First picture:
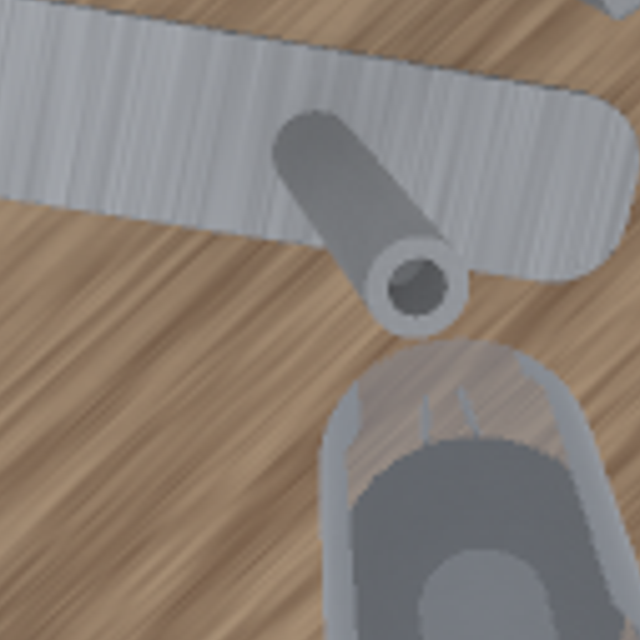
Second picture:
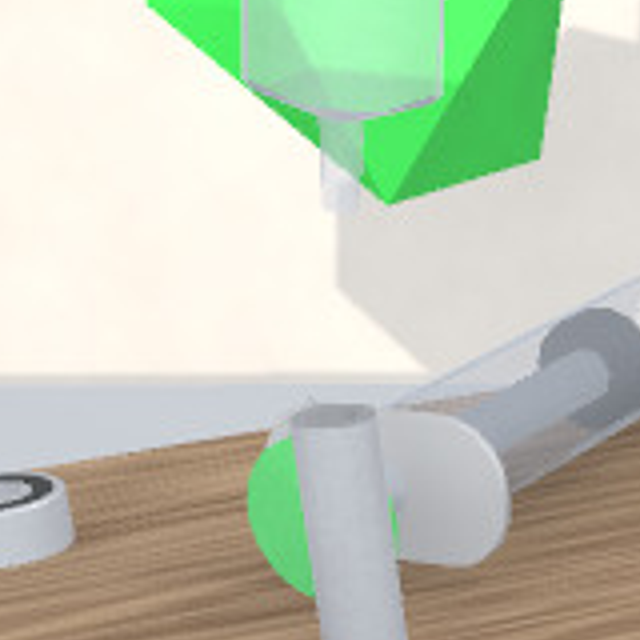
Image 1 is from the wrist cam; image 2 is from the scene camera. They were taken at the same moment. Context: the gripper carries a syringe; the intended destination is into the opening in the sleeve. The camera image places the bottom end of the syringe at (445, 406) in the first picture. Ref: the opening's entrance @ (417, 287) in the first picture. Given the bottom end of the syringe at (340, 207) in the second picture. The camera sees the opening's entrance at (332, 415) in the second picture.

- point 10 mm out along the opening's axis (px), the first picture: (446, 325)
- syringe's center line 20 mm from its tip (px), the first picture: (466, 516)
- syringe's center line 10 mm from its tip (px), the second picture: (342, 104)
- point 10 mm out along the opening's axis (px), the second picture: (318, 317)
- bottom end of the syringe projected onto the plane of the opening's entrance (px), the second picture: (367, 408)
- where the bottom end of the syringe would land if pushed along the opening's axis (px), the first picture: (387, 322)
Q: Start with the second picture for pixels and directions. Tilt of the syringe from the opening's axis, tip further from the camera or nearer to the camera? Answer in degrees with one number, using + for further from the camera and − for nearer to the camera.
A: +4
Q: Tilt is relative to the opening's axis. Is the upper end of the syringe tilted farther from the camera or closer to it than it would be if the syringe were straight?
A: closer
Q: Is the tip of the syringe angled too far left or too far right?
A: Too far left
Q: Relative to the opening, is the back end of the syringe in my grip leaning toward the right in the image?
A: Yes
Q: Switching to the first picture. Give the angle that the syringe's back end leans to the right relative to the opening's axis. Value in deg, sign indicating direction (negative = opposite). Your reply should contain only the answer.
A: -10
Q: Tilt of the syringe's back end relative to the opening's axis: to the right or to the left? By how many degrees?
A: left, 10°
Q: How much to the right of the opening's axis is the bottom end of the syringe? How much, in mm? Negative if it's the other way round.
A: -2.5
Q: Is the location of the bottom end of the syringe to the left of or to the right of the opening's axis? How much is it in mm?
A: left, 2.5 mm
